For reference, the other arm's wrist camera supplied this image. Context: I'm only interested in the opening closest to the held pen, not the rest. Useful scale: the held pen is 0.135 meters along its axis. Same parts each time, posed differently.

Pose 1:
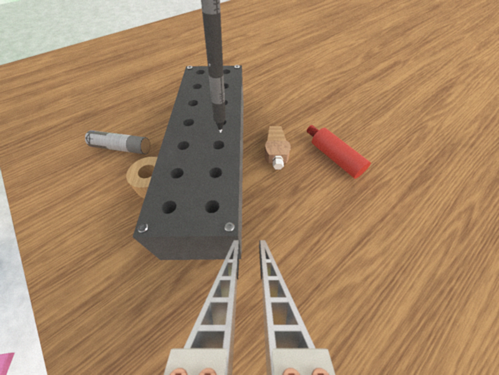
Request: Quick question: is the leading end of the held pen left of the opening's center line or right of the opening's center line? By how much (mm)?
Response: 3 mm right
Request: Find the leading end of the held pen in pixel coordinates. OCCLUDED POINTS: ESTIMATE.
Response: (220, 132)

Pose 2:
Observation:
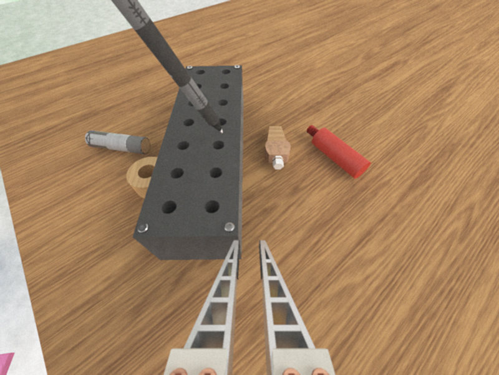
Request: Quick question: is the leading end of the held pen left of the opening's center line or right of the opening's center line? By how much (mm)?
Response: 5 mm right
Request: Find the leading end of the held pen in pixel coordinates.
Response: (222, 132)

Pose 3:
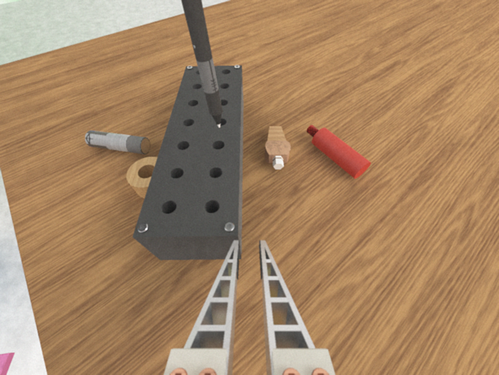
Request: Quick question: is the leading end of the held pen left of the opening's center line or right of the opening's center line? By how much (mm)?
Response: 3 mm right
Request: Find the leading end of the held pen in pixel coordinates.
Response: (219, 127)

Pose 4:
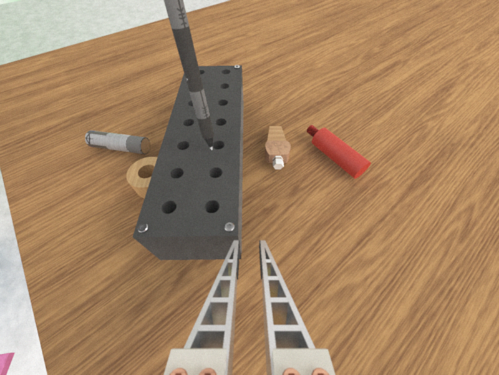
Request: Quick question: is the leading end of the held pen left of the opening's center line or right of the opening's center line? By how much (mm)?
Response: 6 mm left
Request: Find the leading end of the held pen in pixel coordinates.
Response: (211, 149)
